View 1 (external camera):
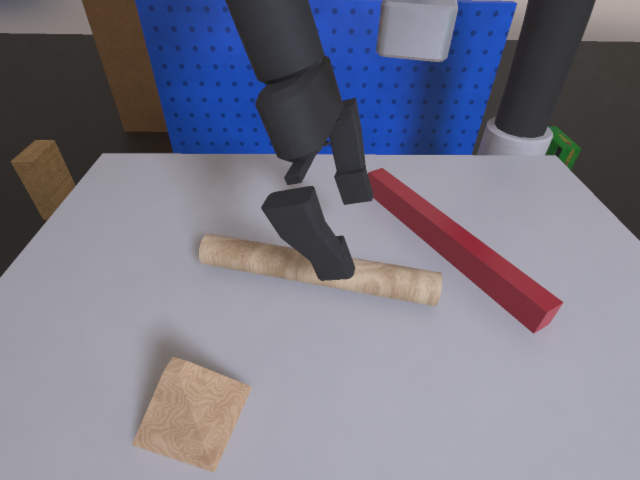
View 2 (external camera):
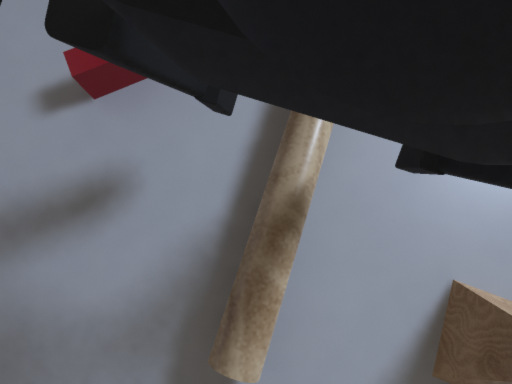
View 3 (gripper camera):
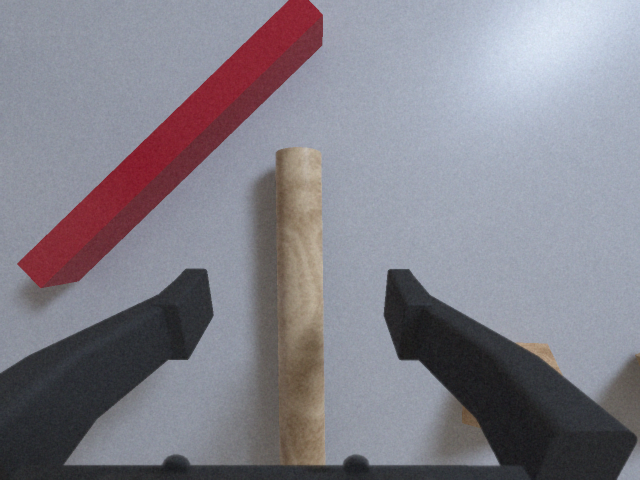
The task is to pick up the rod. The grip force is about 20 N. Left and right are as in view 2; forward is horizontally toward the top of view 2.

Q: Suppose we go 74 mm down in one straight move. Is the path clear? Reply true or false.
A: false
